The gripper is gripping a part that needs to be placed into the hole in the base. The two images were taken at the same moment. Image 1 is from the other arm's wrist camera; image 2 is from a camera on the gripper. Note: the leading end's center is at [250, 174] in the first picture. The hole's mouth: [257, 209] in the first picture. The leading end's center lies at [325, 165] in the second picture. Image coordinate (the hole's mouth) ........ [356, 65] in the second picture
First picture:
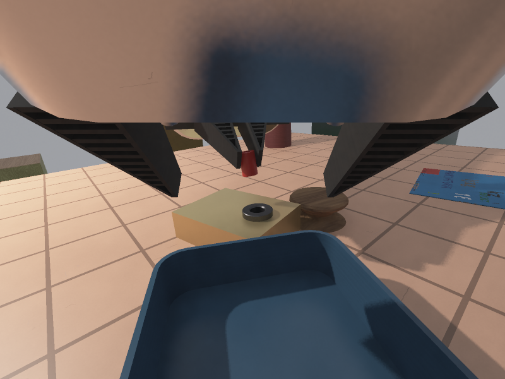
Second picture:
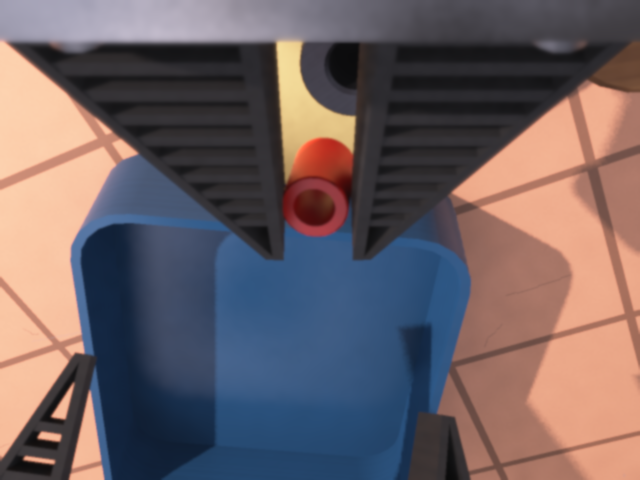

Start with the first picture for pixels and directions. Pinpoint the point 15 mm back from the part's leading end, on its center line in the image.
[246, 152]

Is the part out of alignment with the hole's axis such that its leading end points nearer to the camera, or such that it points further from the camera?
nearer

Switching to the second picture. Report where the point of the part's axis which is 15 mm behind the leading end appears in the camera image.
[314, 205]

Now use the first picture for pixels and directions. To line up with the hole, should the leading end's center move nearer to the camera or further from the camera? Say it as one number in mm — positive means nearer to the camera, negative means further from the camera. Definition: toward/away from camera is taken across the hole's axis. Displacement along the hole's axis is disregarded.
-7.6

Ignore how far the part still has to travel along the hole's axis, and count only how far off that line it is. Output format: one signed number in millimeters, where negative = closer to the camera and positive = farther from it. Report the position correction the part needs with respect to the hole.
7.6

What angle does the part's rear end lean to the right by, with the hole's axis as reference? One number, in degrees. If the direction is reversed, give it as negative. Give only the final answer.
-6

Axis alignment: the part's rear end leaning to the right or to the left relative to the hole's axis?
left

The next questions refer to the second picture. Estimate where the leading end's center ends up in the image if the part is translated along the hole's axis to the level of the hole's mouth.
[328, 94]

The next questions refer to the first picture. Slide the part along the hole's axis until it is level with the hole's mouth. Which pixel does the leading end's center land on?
[252, 213]

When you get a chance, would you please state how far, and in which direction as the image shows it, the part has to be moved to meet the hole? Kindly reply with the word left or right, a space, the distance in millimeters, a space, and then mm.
right 3.7 mm

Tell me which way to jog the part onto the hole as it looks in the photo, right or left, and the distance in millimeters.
Right, 3.7 millimeters

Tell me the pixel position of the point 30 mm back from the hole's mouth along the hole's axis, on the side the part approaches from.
[255, 170]
